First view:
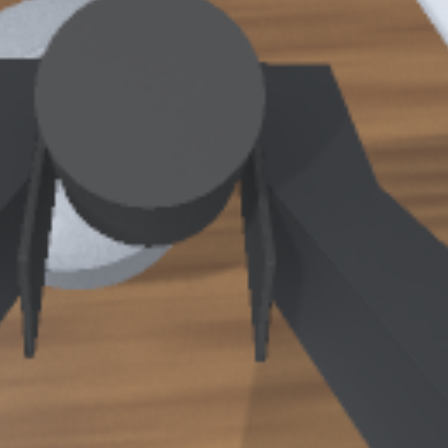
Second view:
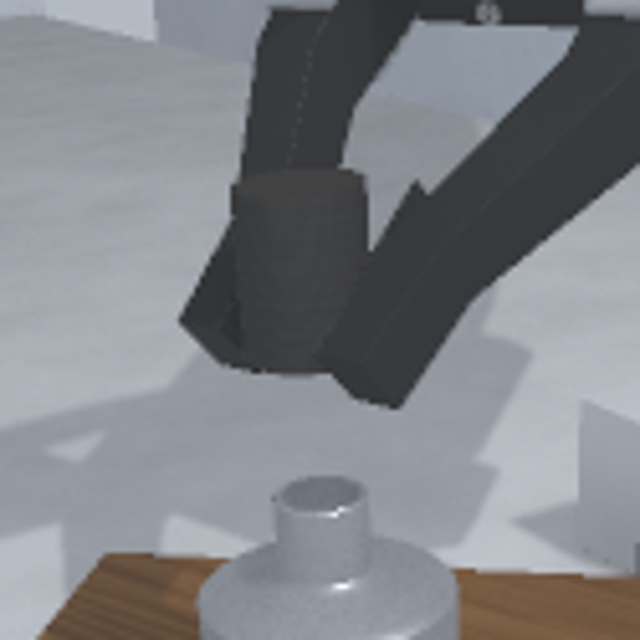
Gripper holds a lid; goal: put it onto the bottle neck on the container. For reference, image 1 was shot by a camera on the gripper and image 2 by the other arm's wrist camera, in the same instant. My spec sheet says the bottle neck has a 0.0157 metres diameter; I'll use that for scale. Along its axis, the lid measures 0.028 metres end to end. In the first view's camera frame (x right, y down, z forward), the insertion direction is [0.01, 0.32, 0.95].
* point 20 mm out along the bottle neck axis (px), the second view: (312, 375)
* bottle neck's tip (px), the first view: (59, 95)
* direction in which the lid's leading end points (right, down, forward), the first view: [0.01, 0.32, 0.95]
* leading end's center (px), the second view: (309, 354)
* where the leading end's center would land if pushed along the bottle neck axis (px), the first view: (148, 183)
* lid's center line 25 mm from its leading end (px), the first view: (149, 101)
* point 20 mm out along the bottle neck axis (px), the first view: (47, 51)

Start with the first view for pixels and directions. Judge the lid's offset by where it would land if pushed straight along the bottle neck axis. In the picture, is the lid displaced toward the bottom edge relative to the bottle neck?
Yes

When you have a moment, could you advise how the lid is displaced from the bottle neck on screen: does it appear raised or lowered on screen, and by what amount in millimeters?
Lowered, 12.3 mm
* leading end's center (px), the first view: (148, 155)
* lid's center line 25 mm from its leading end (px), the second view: (299, 201)
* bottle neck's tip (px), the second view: (320, 494)
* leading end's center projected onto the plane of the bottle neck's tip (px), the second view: (316, 454)

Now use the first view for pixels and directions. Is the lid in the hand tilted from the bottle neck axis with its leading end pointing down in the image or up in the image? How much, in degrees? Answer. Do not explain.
0 deg

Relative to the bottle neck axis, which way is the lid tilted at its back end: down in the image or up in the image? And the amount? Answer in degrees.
0 deg

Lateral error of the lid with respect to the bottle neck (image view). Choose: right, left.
Right

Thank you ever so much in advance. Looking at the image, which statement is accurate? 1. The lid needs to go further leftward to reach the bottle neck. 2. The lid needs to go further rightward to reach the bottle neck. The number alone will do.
1
